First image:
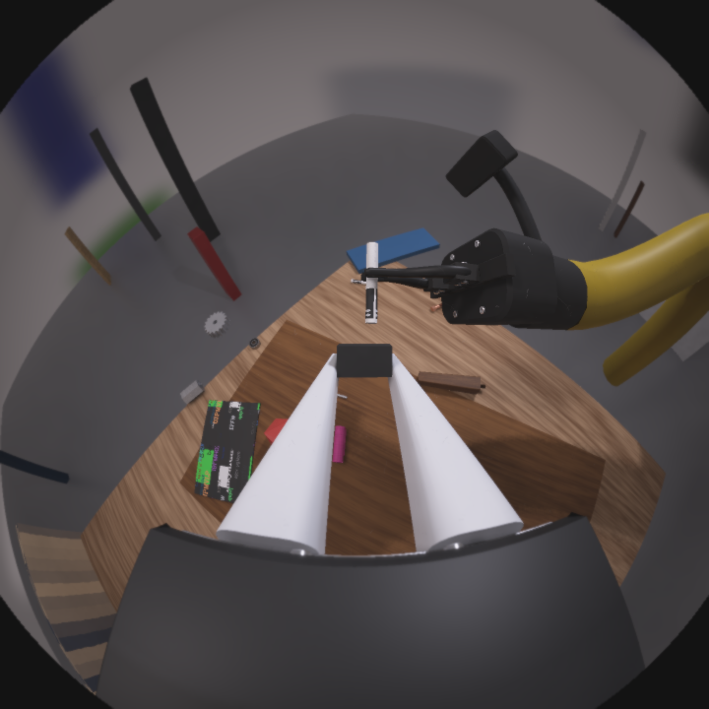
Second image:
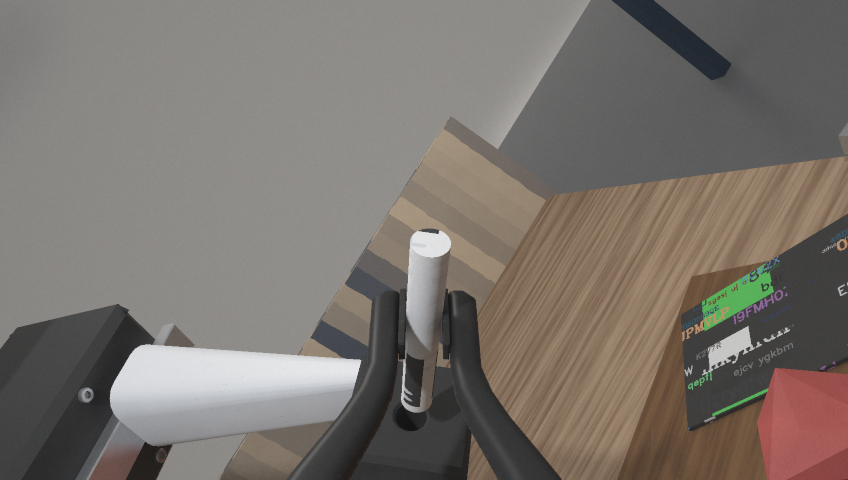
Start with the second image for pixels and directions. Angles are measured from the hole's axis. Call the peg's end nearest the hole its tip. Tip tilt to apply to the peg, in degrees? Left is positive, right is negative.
-1.8°

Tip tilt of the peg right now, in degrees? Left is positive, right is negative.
+1.8°

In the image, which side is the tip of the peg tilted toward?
Left

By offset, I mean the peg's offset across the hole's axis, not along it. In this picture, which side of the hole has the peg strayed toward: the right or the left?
It has strayed toward the right.

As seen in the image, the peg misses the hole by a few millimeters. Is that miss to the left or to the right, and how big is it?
To the right, 1.2 mm

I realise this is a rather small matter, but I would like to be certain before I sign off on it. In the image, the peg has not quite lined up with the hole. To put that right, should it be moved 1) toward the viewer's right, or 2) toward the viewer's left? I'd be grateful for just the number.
2

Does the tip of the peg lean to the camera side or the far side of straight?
It leans to the far side, by 1.6°.

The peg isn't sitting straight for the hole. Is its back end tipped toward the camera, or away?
Toward

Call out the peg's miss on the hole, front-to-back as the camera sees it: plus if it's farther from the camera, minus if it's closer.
-3.1 mm
